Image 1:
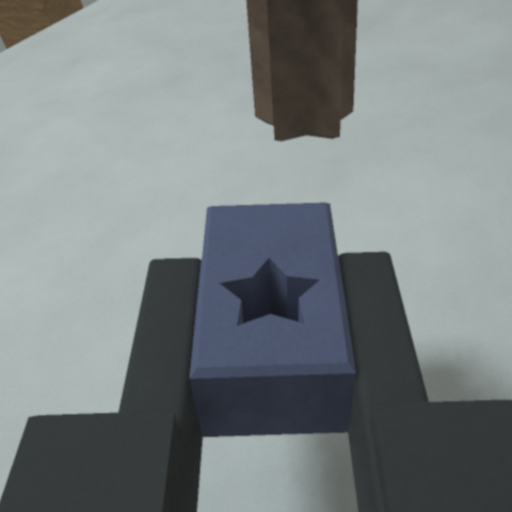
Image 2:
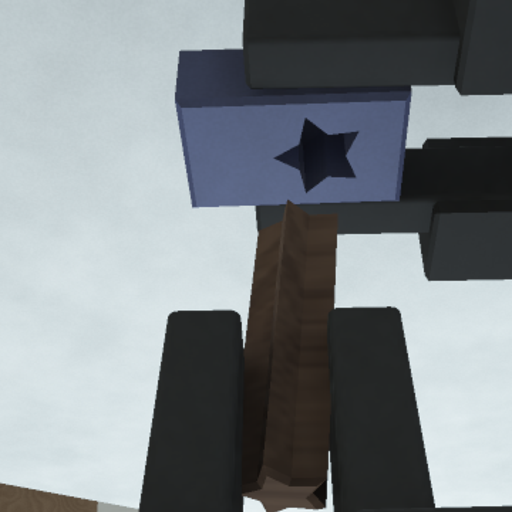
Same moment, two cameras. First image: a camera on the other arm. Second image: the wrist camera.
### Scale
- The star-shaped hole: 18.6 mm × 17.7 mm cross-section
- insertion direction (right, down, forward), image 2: [-0.04, -0.82, 0.57]
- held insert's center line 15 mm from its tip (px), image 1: (303, 14)
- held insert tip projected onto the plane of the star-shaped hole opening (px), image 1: (302, 273)
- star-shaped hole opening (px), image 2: (320, 156)
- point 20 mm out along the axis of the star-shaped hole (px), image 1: (265, 198)
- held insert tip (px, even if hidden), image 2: (302, 228)
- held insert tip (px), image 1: (305, 126)
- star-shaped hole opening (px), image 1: (269, 292)
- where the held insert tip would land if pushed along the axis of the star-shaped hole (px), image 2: (296, 131)
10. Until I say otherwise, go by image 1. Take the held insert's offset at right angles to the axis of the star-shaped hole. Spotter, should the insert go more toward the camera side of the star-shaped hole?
Yes
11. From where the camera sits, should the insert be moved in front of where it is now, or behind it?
in front
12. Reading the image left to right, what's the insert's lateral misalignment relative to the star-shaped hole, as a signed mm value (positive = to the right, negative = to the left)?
+6.1 mm
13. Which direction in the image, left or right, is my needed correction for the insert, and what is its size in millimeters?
Left, 6.1 mm
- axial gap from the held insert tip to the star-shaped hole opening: 29.1 mm
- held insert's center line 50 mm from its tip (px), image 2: (283, 470)
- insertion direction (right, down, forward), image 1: [0.02, 0.69, 0.73]
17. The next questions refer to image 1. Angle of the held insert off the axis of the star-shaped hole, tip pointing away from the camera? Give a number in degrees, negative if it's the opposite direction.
-5
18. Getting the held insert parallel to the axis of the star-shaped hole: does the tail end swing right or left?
right
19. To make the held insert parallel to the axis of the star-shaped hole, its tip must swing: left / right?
left
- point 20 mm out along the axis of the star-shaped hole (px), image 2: (325, 220)
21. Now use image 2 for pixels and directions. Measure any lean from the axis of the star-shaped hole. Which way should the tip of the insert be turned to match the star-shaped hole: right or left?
Left
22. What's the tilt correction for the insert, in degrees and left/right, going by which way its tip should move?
5° left
